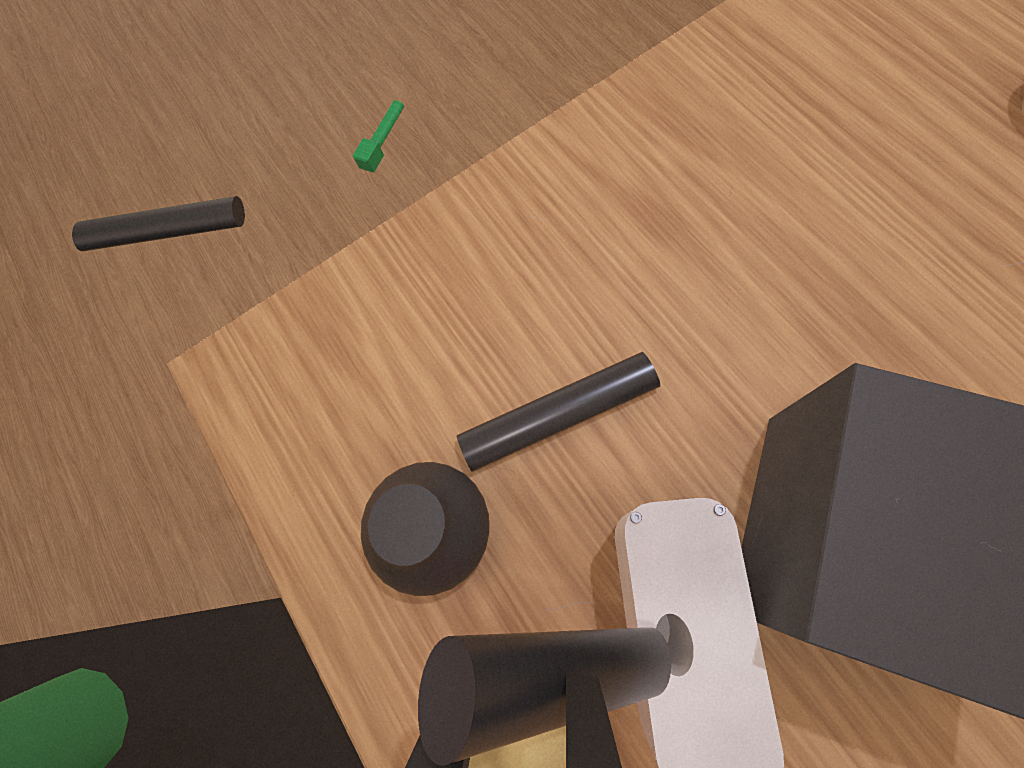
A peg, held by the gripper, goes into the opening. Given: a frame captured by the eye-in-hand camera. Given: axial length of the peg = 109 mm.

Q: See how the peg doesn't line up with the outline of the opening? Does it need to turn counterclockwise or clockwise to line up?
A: counterclockwise

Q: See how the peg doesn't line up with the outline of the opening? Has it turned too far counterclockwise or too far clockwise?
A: clockwise

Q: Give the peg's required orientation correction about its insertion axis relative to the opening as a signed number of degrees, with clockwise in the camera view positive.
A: -8.8°

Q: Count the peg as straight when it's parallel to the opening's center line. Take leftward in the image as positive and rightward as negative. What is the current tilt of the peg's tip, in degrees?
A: -27.7°

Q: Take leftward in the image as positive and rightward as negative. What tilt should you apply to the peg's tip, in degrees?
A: 27.7°

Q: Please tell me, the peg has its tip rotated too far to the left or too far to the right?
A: Too far to the right.

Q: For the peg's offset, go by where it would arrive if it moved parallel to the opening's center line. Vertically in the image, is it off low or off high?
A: Low

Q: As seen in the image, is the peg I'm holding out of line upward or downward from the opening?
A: downward

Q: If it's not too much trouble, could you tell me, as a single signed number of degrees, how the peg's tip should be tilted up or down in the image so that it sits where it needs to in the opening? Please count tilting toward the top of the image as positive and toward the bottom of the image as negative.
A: +5.3°

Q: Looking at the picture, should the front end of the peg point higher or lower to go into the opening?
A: higher

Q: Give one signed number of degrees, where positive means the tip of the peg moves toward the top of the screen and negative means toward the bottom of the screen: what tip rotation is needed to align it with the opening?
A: 5.3

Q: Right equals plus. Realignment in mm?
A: 11.5 mm

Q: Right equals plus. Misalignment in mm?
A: -11.5 mm
